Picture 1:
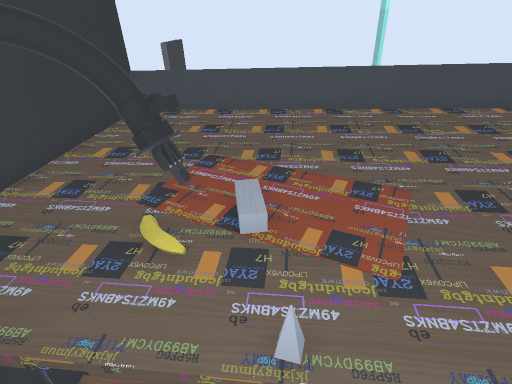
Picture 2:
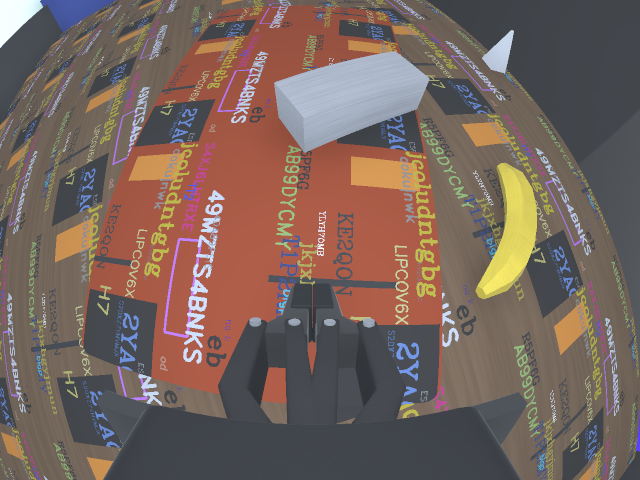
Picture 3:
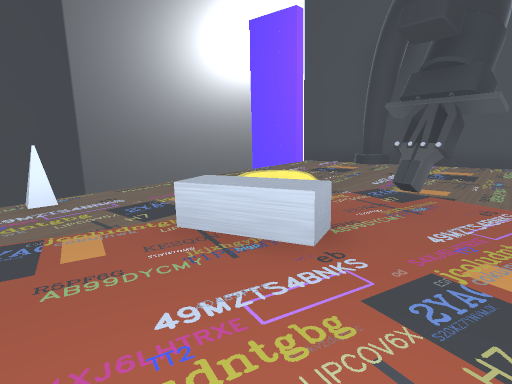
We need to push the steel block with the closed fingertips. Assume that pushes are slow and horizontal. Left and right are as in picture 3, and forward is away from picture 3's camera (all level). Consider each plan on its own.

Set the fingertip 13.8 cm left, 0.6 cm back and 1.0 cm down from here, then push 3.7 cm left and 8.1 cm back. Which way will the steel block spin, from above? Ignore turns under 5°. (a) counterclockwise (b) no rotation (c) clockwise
a

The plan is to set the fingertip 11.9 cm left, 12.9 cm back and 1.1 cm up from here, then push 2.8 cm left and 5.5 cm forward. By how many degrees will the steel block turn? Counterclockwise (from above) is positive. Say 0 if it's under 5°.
29

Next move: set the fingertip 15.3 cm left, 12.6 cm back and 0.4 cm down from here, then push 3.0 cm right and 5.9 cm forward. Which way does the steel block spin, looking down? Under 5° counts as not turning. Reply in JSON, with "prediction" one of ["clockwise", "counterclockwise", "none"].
{"prediction": "counterclockwise"}

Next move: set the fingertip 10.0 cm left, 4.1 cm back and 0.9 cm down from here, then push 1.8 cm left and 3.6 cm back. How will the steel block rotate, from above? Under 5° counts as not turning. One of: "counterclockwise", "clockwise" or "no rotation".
clockwise

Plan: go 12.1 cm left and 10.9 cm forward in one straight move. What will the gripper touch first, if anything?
The banana

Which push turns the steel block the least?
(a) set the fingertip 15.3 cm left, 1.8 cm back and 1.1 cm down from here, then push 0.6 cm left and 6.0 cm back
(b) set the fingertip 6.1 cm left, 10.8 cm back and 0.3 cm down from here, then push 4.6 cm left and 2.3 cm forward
(b)

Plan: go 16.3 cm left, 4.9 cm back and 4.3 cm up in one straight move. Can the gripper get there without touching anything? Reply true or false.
true
